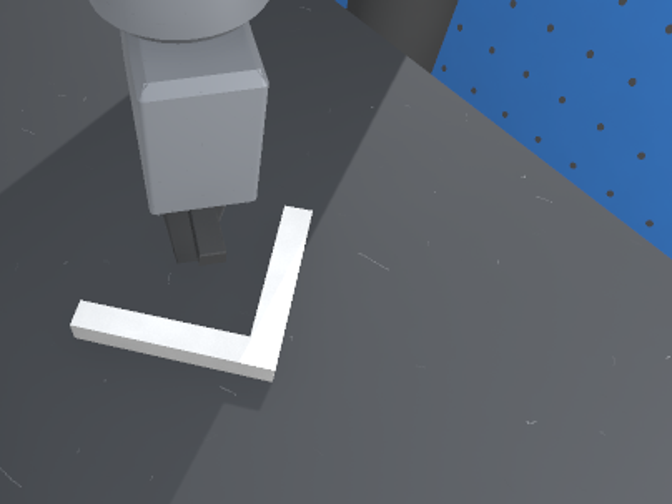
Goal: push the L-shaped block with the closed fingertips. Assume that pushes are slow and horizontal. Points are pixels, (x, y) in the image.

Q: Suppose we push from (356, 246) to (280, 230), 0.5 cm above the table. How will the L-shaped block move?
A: It slides, and turns counterclockwise by about 15° (seen from above).
